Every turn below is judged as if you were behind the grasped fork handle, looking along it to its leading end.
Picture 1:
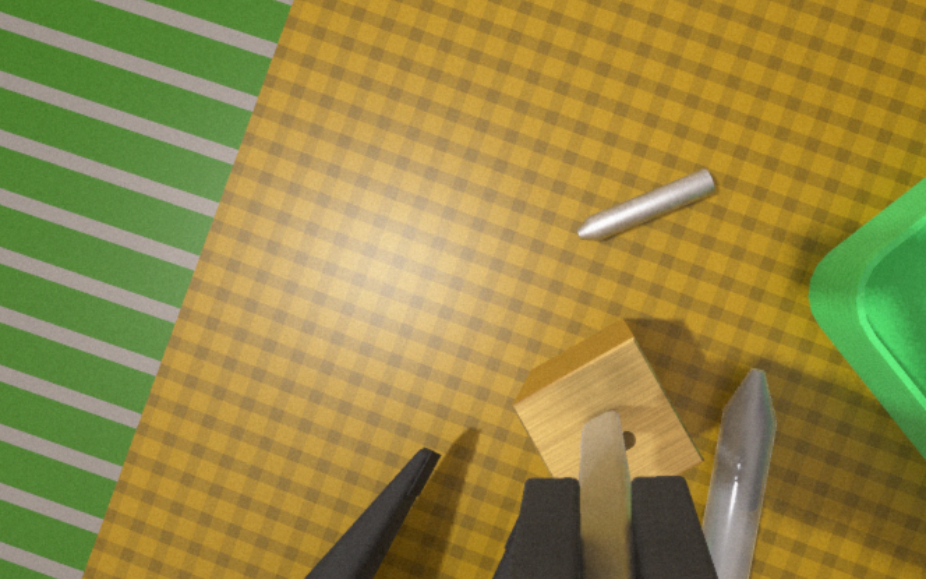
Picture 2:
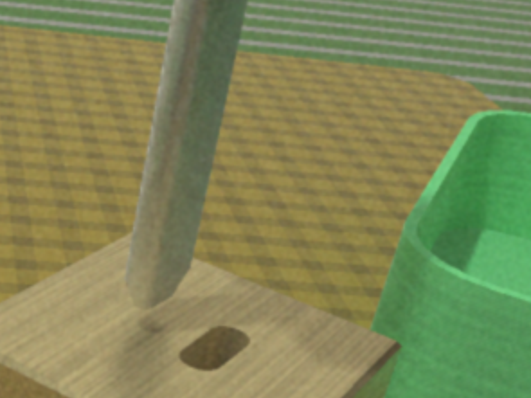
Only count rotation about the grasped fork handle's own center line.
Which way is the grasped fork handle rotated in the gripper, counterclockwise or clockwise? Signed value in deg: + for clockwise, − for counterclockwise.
-26
